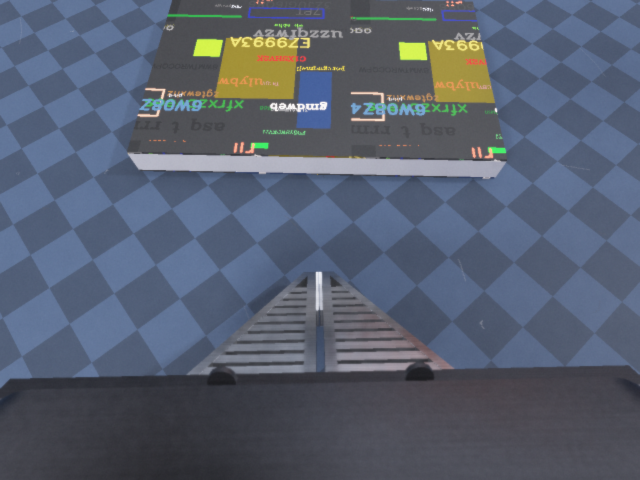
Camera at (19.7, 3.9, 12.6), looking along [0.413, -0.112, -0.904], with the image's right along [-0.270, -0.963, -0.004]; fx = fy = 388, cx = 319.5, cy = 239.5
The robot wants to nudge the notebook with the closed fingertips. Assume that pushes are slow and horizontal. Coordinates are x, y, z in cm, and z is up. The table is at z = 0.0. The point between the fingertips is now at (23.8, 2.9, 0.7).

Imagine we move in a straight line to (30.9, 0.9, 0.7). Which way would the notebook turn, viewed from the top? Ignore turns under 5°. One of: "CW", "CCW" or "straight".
straight

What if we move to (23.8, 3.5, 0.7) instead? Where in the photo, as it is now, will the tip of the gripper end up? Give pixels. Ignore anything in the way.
(298, 284)
